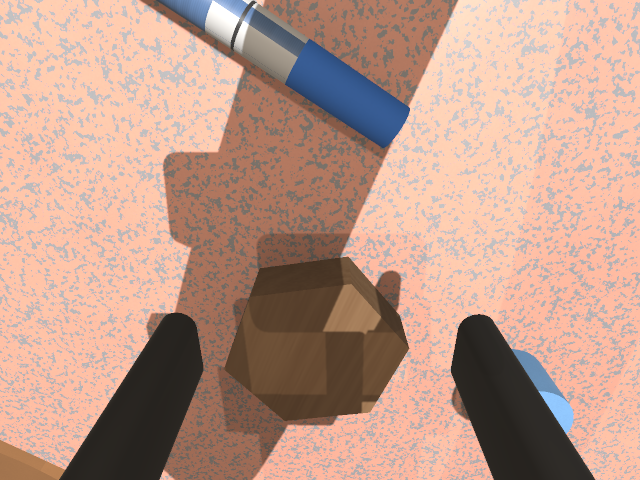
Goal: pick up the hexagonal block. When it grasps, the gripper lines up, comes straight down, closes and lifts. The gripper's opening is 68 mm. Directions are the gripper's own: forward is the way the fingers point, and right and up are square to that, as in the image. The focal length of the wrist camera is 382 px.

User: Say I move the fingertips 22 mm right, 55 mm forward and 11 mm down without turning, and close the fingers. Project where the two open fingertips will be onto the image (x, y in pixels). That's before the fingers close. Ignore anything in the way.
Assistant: (298, 276) and (463, 277)

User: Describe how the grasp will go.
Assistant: A finger hits the hexagonal block on the way in.

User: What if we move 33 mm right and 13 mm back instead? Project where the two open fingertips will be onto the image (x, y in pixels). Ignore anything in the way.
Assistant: (323, 380) and (609, 382)
